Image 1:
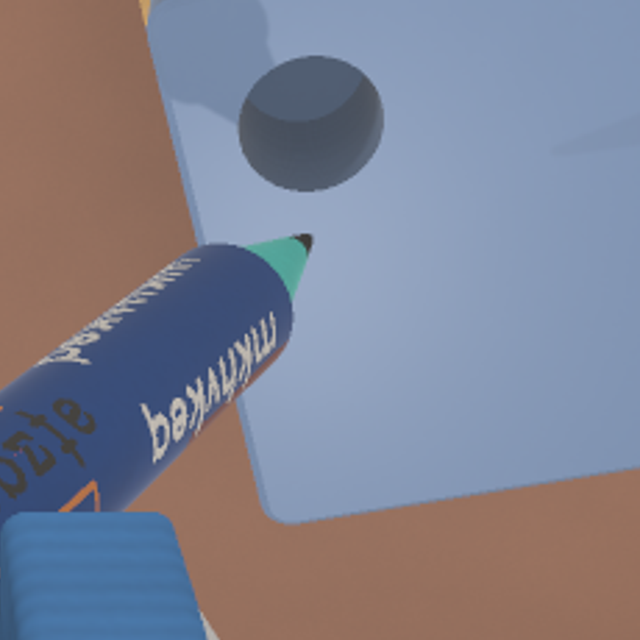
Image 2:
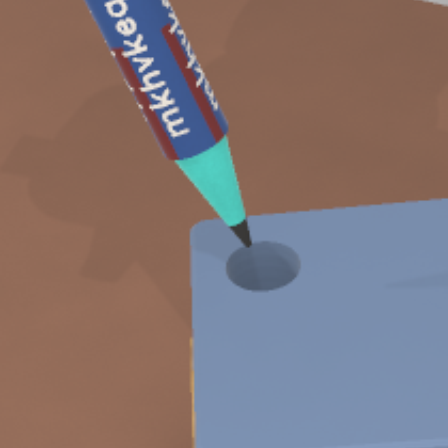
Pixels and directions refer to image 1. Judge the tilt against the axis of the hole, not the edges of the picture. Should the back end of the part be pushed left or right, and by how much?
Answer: Right, 19°
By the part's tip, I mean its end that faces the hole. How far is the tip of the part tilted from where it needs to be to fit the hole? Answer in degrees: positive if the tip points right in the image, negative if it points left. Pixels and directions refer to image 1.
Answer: +19°
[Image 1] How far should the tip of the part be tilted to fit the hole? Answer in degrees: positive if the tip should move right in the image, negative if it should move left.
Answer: -19°
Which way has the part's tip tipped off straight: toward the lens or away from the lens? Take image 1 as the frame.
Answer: Away from the lens, by 9°.
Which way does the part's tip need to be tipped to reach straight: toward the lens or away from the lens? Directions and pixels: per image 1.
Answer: Toward the lens, by 9°.
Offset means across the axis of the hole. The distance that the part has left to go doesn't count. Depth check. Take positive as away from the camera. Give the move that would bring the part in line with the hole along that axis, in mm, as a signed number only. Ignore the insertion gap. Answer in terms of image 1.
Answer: -7.6
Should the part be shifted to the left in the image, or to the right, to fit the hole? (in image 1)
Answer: It should be shifted to the right.
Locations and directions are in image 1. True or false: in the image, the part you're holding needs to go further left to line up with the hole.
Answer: False
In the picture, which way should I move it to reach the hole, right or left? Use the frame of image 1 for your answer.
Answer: right
